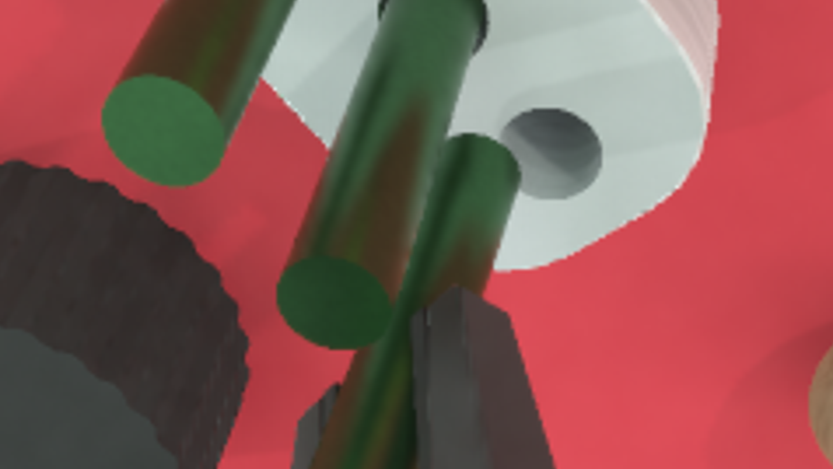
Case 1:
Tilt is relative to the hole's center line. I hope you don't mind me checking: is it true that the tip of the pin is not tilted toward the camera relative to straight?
No

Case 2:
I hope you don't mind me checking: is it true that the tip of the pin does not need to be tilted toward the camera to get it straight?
Yes

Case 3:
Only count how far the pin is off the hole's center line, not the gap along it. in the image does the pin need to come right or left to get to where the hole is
right

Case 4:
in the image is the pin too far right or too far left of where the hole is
too far left

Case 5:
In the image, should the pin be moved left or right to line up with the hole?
Right

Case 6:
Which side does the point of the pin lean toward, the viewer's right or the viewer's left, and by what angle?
The viewer's right, 3.0°
